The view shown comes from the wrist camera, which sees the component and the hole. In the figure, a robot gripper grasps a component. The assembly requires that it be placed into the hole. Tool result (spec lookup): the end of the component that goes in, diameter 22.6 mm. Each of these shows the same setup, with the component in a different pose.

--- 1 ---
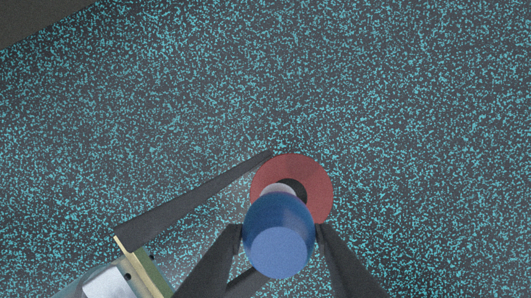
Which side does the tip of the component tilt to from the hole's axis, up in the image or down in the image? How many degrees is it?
up, 10 degrees
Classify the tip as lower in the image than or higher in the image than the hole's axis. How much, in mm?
0 mm
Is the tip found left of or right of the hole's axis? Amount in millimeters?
left, 6 mm
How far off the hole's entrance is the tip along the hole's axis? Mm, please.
Unclear when looking along the axis: roughly 5 to 26 mm. A look from the side would help.

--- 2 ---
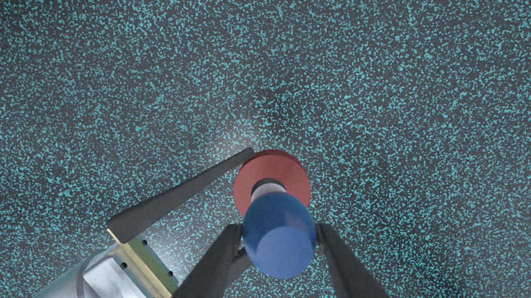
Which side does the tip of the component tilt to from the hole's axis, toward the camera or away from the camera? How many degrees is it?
away, 1 degree
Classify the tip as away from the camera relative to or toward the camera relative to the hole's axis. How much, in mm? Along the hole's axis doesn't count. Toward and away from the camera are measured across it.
toward, 5 mm
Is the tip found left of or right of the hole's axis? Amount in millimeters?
right, 1 mm
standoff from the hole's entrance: 26 mm

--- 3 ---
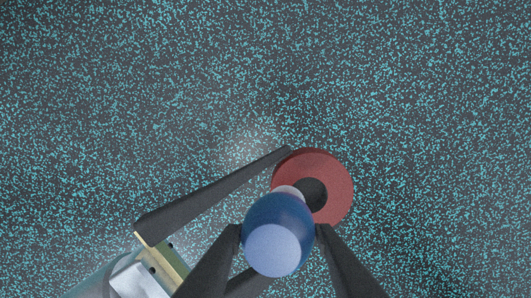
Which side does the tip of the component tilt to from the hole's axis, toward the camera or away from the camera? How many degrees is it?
away, 3 degrees
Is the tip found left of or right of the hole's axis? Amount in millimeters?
left, 14 mm
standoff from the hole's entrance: 14 mm

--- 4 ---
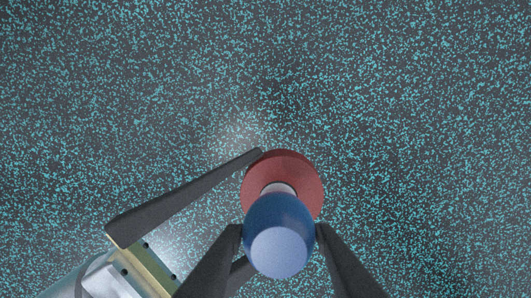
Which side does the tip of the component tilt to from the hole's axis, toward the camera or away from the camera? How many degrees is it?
away, 3 degrees
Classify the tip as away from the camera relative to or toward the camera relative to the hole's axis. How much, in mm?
toward, 3 mm
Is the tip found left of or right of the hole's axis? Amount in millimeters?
0 mm
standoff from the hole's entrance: 11 mm

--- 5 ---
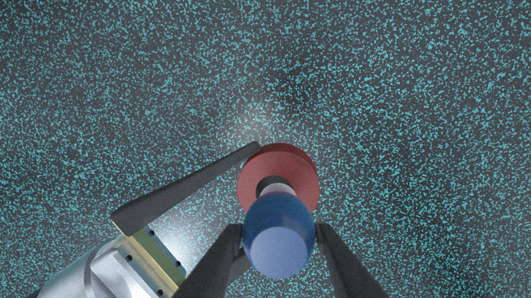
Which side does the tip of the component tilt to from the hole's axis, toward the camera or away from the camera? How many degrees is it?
away, 6 degrees
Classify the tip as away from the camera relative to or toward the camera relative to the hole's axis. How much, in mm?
toward, 1 mm
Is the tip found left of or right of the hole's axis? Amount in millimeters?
right, 3 mm
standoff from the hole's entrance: 13 mm

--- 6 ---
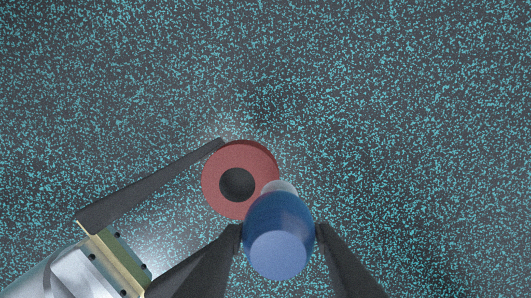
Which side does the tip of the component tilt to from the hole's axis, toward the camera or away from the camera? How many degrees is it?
toward, 3 degrees
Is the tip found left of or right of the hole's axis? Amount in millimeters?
right, 27 mm
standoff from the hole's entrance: 23 mm

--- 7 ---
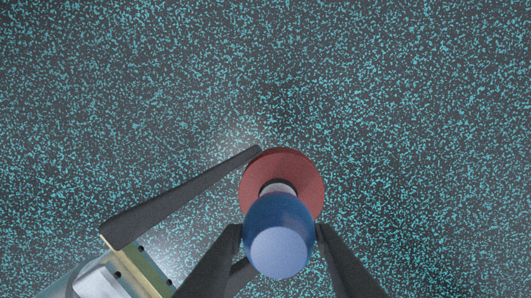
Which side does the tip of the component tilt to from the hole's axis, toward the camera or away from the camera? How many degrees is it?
0 degrees
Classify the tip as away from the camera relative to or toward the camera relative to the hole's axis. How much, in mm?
0 mm
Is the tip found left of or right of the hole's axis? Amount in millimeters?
0 mm
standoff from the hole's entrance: 6 mm

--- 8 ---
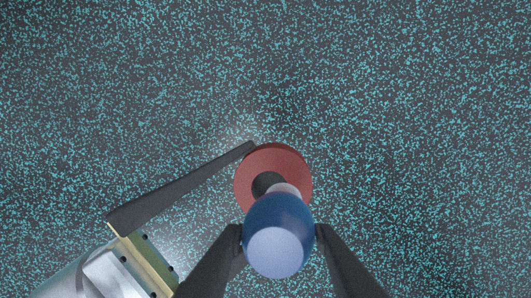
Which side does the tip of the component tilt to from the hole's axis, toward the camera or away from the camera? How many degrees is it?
0 degrees
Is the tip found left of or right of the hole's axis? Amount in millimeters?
right, 9 mm
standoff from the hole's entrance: 22 mm
